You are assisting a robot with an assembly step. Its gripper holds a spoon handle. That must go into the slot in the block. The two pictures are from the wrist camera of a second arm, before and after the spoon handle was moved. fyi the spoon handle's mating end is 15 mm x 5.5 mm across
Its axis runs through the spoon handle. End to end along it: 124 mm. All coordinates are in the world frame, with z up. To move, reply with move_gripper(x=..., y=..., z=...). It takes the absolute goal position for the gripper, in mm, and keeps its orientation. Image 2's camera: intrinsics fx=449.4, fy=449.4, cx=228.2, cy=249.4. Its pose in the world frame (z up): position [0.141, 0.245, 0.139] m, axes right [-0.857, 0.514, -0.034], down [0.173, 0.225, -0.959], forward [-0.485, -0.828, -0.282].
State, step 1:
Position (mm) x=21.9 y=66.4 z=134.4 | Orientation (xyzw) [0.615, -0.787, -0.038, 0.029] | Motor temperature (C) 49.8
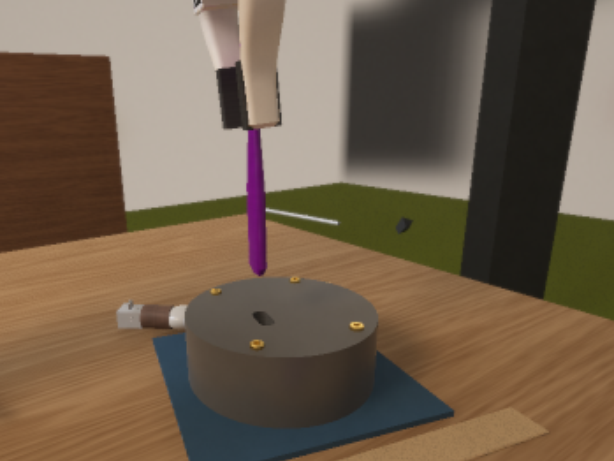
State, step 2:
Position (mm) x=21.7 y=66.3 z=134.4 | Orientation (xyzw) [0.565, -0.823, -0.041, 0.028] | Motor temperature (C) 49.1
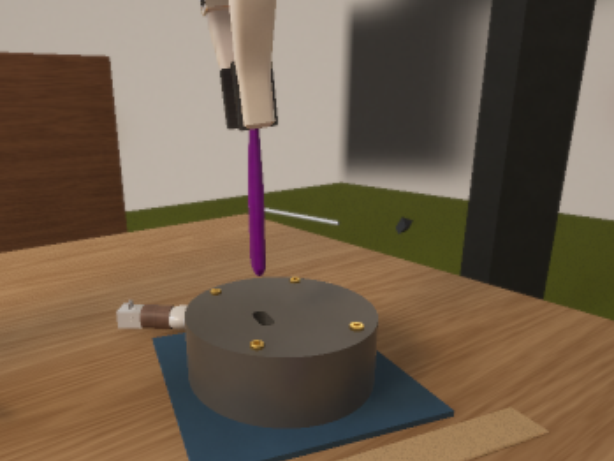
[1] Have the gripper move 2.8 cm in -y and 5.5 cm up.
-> move_gripper(x=21.7, y=38.3, z=189.4)

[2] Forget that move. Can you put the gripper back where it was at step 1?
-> move_gripper(x=21.9, y=66.4, z=134.4)
